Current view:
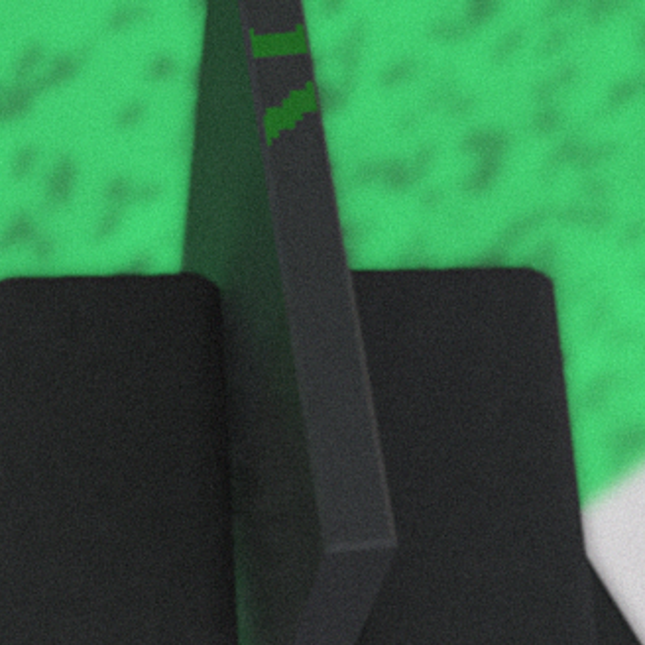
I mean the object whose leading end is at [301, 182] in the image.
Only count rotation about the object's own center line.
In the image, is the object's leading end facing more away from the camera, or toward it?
Toward
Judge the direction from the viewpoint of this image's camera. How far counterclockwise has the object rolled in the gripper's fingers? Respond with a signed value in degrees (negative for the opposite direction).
5
